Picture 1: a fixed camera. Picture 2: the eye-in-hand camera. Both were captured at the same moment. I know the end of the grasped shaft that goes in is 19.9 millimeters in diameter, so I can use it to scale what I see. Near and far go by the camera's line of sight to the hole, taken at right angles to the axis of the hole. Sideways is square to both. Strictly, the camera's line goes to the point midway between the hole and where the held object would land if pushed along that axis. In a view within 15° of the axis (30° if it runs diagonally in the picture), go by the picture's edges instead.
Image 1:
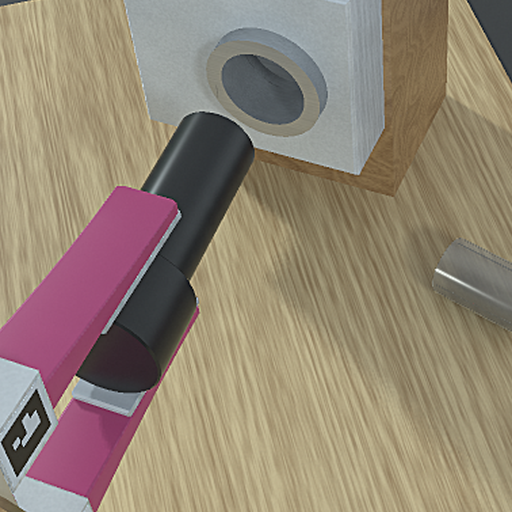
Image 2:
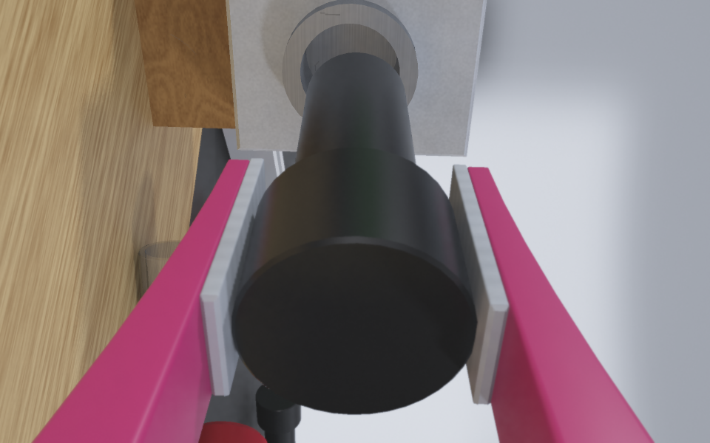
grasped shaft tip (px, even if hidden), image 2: (355, 97)
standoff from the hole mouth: 21.1 mm
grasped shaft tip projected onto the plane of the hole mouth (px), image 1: (255, 83)
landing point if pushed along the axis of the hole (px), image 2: (357, 66)
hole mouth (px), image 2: (349, 74)
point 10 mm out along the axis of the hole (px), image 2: (348, 88)
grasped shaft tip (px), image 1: (218, 138)
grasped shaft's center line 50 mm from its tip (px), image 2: (354, 246)
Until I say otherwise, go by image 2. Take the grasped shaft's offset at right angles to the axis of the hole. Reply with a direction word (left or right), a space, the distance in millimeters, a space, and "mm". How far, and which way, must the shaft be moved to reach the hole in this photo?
left 1.6 mm
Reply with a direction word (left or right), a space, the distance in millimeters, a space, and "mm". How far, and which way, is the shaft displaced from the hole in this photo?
right 1.6 mm
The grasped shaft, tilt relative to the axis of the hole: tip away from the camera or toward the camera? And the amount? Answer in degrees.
toward, 4°
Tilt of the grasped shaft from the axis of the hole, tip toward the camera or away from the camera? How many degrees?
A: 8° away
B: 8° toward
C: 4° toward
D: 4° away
C
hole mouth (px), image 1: (262, 90)
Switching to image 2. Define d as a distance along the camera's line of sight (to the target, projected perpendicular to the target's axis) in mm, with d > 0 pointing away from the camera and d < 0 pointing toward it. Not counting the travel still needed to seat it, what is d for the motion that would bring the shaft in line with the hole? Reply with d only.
2.0
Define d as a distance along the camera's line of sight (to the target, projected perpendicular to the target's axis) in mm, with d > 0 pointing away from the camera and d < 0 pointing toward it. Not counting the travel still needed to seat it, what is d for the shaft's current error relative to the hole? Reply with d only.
-2.0
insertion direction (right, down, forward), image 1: [0.36, -0.71, 0.60]
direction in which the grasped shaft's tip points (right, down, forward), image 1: [0.30, -0.72, 0.63]
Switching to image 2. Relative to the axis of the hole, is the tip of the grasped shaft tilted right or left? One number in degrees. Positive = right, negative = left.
-1
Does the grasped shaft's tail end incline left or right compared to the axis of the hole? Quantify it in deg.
right, 1°
